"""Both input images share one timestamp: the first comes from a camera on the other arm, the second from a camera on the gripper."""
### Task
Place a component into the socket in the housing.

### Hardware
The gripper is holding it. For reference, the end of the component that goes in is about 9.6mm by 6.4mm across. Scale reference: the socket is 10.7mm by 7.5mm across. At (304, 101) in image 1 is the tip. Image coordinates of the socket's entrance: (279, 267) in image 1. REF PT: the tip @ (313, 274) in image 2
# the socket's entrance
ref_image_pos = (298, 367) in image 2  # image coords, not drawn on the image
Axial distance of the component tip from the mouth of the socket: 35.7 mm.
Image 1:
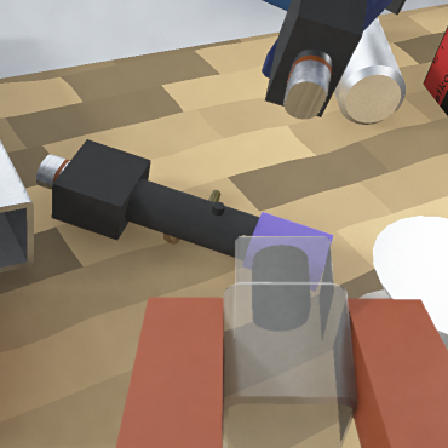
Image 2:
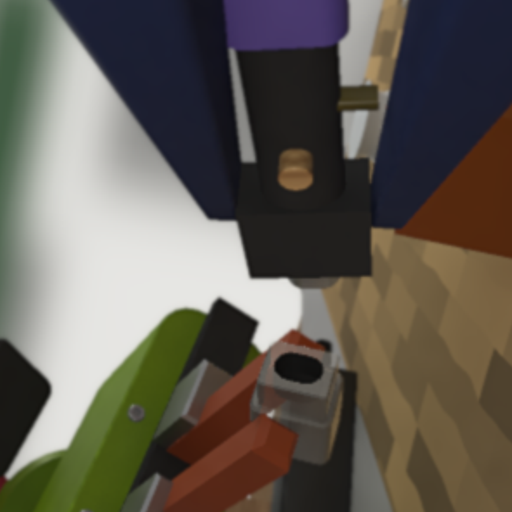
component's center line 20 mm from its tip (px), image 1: (319, 17)
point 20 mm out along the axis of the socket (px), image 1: (275, 158)
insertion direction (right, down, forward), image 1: [-0.01, 0.84, -0.54]
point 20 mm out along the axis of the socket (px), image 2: (301, 306)
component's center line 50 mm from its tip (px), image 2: (288, 60)
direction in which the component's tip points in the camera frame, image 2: [0.10, 0.60, 0.80]
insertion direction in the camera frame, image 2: [-0.02, 0.72, 0.70]
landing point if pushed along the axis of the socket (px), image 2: (306, 392)
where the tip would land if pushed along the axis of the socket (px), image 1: (317, 280)
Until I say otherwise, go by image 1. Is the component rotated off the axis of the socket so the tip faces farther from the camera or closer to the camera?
farther
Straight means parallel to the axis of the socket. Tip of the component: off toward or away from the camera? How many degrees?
Away, 3°
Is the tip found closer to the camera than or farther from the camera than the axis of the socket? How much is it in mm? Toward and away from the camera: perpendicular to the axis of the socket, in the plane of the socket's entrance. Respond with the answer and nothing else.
farther, 3.7 mm
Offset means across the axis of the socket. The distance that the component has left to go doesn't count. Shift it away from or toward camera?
Toward
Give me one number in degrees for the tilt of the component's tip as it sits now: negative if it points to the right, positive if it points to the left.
+11°
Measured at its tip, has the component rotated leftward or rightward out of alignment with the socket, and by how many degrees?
Leftward, 11°
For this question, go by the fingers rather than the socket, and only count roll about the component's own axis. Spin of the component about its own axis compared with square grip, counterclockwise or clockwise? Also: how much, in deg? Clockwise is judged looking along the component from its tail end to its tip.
counterclockwise, 1°
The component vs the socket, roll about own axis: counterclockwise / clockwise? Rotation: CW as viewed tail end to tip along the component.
counterclockwise
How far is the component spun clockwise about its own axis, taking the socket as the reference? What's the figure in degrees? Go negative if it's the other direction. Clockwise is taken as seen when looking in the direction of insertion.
-13
